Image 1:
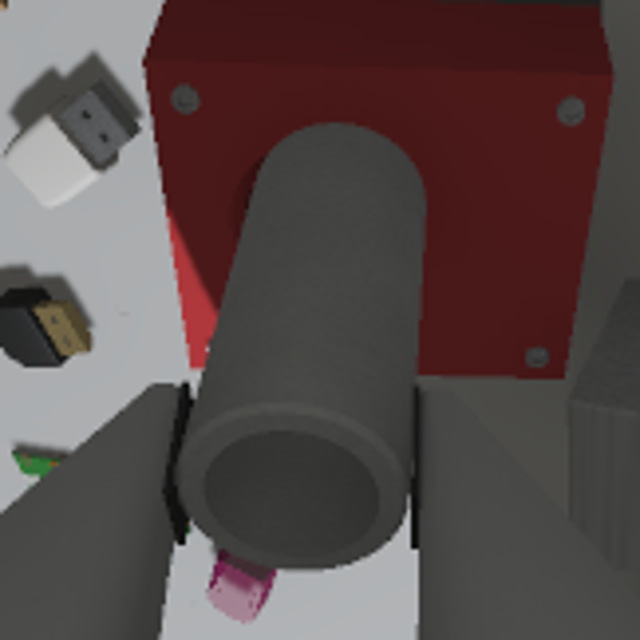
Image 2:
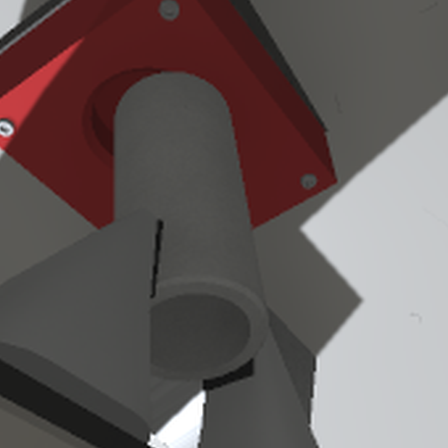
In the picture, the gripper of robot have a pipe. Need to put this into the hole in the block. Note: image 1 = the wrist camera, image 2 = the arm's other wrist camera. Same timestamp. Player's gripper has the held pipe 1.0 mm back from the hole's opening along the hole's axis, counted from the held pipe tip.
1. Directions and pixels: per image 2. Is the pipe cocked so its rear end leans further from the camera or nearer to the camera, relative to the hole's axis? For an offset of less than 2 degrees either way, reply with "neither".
Nearer

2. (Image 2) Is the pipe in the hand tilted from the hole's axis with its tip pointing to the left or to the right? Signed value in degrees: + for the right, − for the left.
-1.7
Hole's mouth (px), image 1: [328, 226]
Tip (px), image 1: [340, 203]
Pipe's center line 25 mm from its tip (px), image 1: [325, 295]
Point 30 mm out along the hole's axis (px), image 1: [315, 349]
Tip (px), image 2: [173, 125]
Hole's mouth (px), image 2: [150, 127]
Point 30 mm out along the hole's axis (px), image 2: [150, 215]
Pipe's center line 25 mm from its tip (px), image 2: [179, 191]
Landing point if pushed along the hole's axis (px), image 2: [173, 122]
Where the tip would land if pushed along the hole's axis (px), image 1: [340, 200]

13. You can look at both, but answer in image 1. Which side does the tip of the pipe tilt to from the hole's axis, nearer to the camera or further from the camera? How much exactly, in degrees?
3.2 degrees further
